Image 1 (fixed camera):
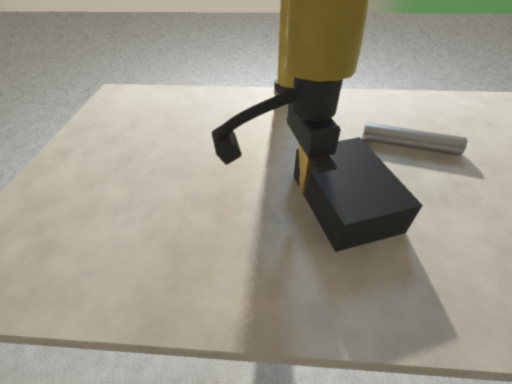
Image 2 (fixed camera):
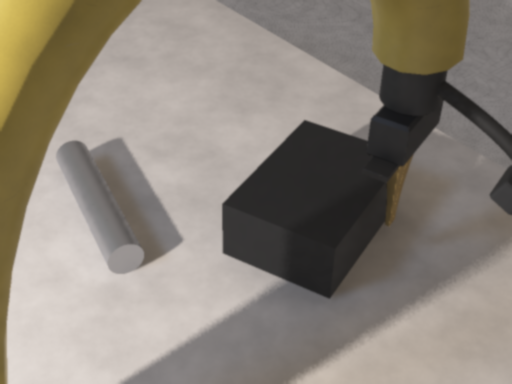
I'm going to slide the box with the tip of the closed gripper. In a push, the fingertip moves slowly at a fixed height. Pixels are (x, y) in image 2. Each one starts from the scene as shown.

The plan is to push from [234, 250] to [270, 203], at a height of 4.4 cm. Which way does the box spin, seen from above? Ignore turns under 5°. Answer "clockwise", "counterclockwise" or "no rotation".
clockwise

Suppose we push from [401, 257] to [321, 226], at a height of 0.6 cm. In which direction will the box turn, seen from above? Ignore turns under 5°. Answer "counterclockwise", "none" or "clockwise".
none

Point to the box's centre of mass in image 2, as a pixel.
[316, 202]

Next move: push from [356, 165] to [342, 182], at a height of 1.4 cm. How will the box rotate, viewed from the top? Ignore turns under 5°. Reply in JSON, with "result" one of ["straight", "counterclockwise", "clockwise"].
{"result": "straight"}

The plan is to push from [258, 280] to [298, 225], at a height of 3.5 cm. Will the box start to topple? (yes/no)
no
